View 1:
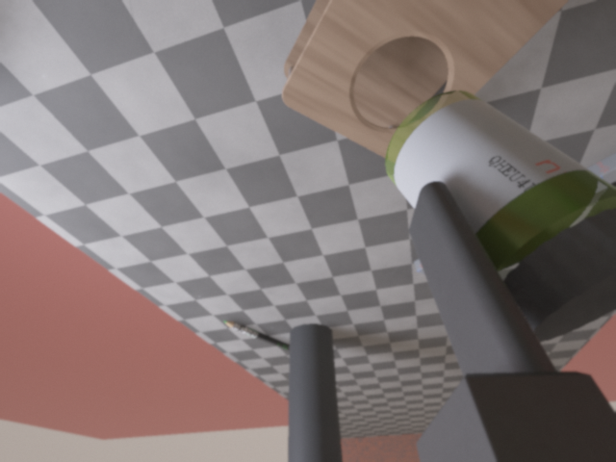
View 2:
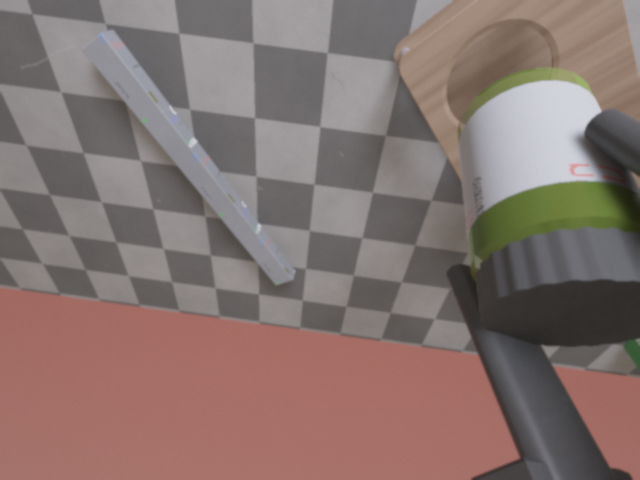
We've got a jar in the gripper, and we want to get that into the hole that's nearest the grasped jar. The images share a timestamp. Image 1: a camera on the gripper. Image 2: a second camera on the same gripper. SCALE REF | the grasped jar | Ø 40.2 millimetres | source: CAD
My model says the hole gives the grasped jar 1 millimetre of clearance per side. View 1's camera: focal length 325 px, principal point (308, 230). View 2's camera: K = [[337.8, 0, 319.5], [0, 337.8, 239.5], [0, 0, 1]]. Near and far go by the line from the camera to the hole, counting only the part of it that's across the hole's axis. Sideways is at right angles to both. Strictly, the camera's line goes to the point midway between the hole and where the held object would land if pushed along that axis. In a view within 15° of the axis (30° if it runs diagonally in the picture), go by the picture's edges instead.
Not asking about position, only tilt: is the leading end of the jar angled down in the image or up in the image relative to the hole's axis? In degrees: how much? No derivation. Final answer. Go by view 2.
17° up
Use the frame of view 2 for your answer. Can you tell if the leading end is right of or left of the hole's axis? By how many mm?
3.5 mm left
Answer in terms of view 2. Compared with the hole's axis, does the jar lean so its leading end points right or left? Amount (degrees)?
4° right
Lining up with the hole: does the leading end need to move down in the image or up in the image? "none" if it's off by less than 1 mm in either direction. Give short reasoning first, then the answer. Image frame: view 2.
Leading end at (519, 121), hole at (498, 82)
Gap along the axis ≈ 38.3 mm
Pushed straight in, it lands at (487, 90)
Its miss has a component of 8.6 px down in the image
Scale that way ≈ 2.57 px/mm
Offset = 8.6 / 2.57 = 3.3 mm
Answer: Up
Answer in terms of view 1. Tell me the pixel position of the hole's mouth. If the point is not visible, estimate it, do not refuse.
(400, 88)
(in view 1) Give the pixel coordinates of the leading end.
(431, 141)
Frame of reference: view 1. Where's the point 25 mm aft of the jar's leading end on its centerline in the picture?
(473, 180)
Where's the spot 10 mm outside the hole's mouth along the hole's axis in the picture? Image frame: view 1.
(405, 99)
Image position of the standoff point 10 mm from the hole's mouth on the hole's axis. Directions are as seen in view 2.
(505, 88)
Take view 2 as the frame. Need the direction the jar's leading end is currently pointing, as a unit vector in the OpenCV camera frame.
[0.16, -0.82, 0.55]
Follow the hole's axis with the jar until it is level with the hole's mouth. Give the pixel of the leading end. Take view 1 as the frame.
(409, 92)
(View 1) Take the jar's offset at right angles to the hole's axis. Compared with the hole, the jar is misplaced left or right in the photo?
Right
